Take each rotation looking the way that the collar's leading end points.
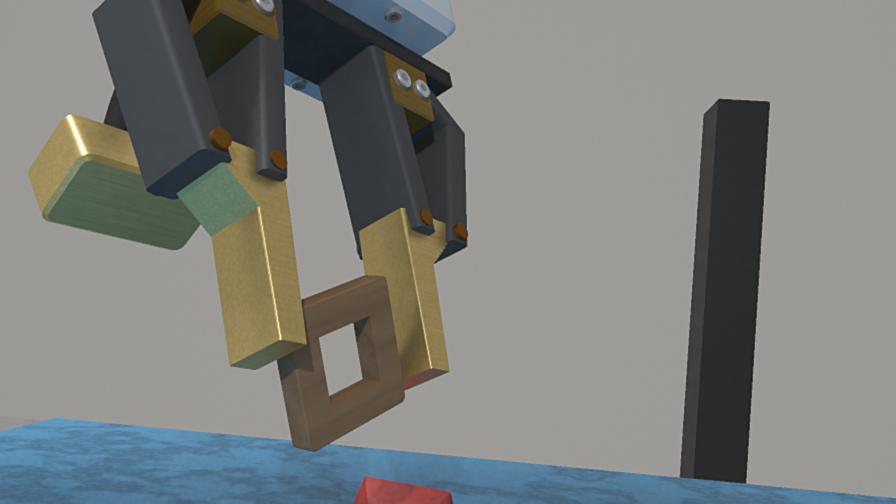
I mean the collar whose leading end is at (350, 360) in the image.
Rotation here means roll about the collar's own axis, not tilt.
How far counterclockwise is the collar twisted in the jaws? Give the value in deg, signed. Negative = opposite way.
-27
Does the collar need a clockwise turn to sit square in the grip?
no
